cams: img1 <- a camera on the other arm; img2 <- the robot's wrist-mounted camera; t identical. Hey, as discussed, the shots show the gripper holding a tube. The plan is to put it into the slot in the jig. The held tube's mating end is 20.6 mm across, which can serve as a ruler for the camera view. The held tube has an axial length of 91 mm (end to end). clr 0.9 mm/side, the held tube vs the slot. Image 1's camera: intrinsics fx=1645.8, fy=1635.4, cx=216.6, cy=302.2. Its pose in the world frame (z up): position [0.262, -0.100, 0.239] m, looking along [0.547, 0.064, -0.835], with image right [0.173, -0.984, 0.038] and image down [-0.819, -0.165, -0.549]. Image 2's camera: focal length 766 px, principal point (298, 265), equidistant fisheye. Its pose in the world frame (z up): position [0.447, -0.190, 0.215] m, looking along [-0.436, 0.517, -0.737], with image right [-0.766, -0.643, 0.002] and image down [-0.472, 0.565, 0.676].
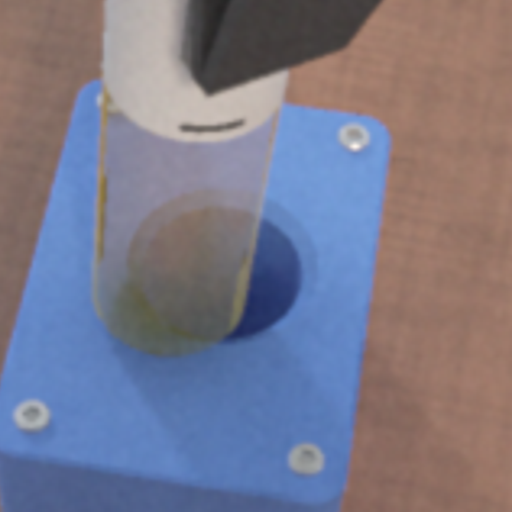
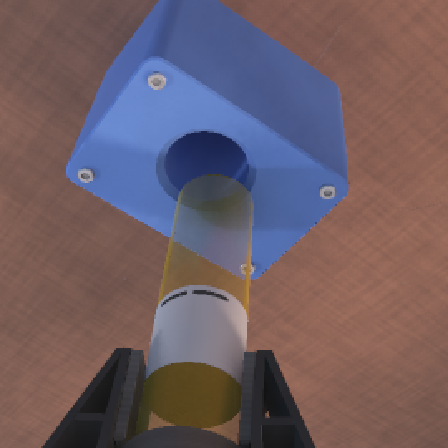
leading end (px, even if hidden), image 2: (215, 204)
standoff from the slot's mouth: 1.6 mm
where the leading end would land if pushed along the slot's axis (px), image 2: (215, 200)
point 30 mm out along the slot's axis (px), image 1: (232, 125)
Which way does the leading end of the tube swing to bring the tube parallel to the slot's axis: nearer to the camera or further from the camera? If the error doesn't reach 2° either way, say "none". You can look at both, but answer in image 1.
none
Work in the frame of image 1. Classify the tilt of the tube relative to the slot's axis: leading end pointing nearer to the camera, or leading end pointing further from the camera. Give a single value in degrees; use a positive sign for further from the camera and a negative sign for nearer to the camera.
-1
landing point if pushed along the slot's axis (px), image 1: (167, 302)
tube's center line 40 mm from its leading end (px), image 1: (191, 101)
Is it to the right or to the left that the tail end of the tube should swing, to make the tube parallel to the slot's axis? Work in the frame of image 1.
left
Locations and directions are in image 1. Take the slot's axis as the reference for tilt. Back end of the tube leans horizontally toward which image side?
Right
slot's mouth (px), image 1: (222, 263)
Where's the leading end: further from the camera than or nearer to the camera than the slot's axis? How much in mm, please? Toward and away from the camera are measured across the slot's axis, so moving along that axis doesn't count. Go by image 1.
nearer, 6.9 mm
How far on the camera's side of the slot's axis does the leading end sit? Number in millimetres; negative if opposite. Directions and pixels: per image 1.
+6.9
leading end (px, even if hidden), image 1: (167, 296)
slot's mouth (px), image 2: (205, 171)
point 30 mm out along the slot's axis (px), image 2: (194, 246)
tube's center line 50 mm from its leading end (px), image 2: (199, 335)
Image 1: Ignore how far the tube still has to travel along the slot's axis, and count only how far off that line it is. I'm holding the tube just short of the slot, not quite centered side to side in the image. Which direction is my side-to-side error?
Leftward.
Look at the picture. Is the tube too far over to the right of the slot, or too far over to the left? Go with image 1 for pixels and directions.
left
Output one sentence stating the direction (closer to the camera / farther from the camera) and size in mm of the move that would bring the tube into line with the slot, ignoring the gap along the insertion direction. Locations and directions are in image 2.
Move it 9.3 mm closer to the camera.
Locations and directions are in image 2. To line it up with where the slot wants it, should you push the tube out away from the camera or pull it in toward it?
Pull in
